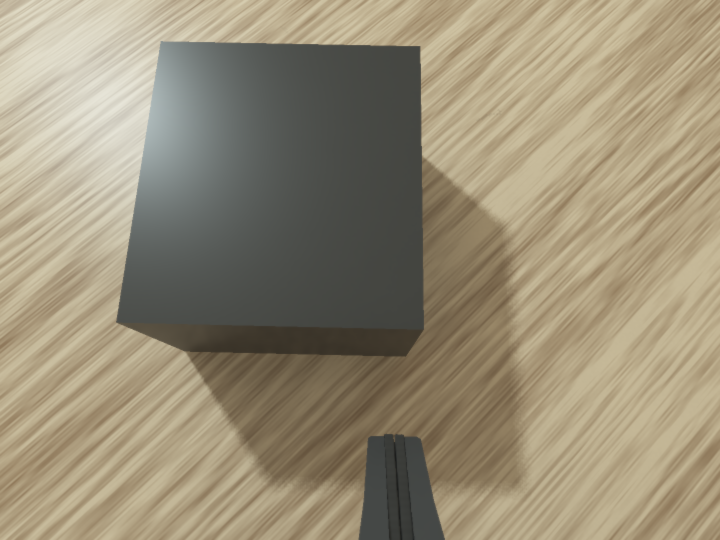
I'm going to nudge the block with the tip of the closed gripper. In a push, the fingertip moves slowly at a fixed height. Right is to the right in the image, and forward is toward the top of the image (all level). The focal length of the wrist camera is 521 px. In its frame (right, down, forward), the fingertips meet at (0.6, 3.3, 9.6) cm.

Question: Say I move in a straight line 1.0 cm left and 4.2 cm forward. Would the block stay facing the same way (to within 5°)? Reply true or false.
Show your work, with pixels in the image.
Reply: The push goes from (393, 449) to (339, 236).
In the image, it goes mostly up.
The center of mass is at (293, 211). Projected to the push's height, it's at (287, 194).
The push's line passes right of the center of mass.
Pushing up, right of the center of mass, turns it counterclockwise.
Answer: false

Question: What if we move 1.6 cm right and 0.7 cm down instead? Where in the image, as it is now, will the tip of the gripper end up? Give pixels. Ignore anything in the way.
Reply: (472, 448)

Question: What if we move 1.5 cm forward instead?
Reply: (391, 368)

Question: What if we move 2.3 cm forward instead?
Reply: (390, 324)

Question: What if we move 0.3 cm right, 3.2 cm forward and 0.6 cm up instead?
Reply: (406, 274)

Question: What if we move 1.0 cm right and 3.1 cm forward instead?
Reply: (438, 285)

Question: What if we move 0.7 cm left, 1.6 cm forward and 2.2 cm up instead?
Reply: (355, 348)
